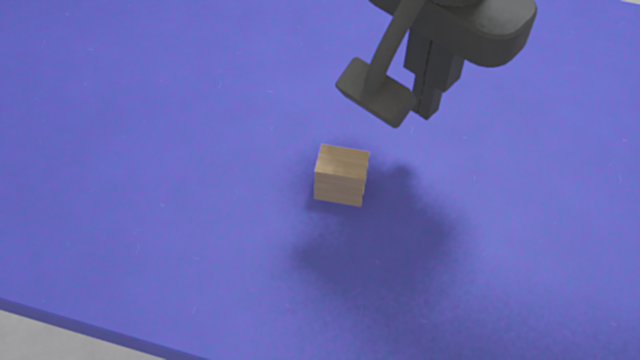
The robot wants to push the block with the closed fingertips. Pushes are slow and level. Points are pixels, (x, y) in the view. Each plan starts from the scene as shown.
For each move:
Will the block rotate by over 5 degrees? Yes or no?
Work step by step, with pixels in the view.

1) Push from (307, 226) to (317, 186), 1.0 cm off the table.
Center of mass: (341, 175)
Looking along the push, its line passes 2.0 cm left of the center of mass.
Pushing on the left turns it clockwise.
Answer: Yes

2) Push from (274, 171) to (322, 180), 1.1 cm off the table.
Center of mass: (341, 175)
Looking along the push, its line passes 0.1 cm right of the center of mass.
That leaves almost no lever to turn it.
Answer: No
